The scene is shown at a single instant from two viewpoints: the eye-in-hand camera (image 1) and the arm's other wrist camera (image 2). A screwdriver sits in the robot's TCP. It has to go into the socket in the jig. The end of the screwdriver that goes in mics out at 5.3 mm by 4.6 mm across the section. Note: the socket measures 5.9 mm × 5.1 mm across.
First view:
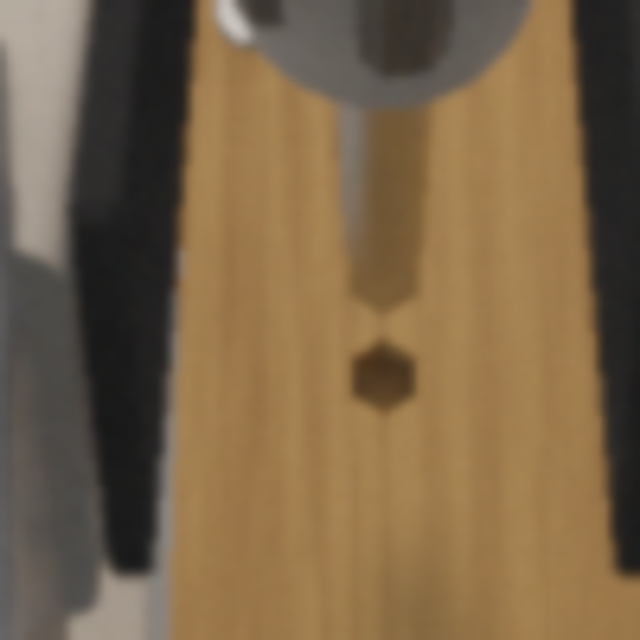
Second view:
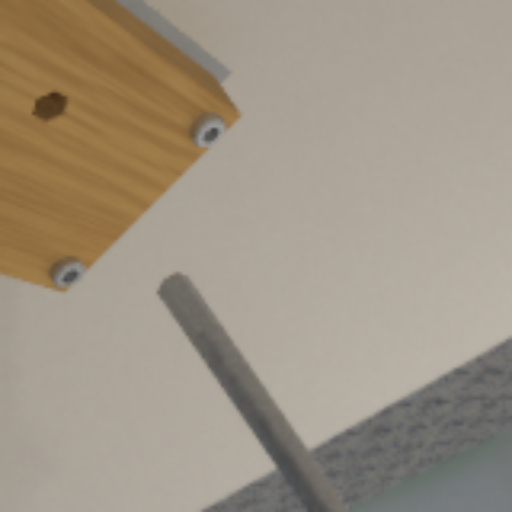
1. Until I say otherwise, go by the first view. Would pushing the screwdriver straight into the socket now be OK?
Yes. It's lined up and straight, so push it straight in.
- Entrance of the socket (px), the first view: (384, 376)
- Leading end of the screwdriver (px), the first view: (383, 278)
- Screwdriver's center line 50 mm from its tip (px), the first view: (383, 41)
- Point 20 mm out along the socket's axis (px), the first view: (383, 319)
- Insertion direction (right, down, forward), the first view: [0.00, 0.45, 0.89]
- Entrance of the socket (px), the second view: (50, 107)
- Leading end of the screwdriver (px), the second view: (171, 283)
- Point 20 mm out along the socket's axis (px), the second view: (123, 213)
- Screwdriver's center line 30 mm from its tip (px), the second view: (282, 444)
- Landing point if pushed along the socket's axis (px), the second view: (49, 107)
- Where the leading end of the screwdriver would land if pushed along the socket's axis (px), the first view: (384, 378)
